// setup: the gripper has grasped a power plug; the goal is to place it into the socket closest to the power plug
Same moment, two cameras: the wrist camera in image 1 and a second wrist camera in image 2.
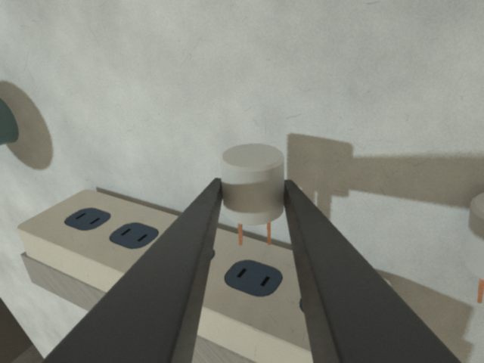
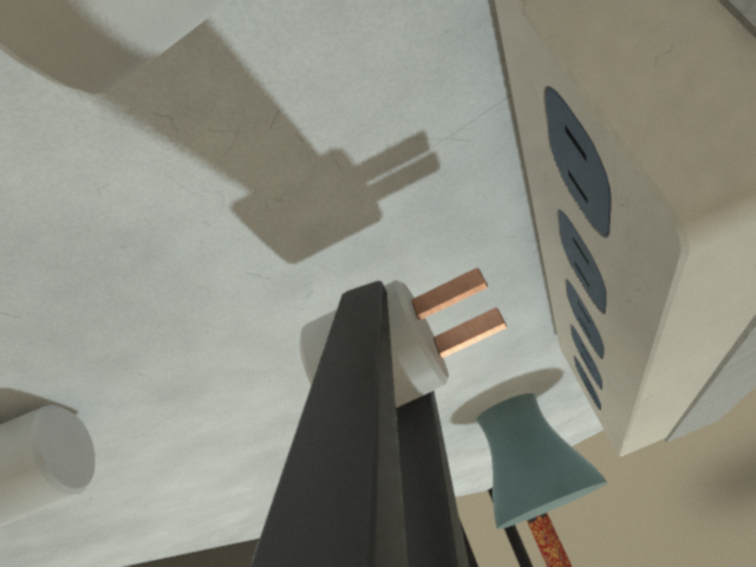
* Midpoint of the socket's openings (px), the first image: (253, 277)
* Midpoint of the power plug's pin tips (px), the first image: (255, 241)
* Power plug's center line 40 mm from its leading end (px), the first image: (251, 161)
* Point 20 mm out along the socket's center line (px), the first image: (251, 243)
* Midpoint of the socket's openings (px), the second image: (581, 263)
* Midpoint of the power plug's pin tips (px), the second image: (493, 297)
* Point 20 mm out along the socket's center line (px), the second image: (498, 302)
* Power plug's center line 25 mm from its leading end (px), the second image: (393, 344)
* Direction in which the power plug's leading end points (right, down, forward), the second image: [0.89, -0.44, -0.13]
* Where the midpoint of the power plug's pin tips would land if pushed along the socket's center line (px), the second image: (578, 256)
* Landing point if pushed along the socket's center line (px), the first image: (256, 275)
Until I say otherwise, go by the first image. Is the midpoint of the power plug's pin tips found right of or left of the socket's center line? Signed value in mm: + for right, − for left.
1.5
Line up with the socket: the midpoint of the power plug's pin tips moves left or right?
Left
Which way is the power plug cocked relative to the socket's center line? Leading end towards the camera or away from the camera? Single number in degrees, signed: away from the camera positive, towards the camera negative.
0
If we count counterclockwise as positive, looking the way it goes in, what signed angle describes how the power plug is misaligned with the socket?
28°
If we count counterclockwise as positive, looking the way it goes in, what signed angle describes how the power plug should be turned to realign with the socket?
-28°
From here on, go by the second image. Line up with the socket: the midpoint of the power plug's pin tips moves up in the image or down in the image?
Down
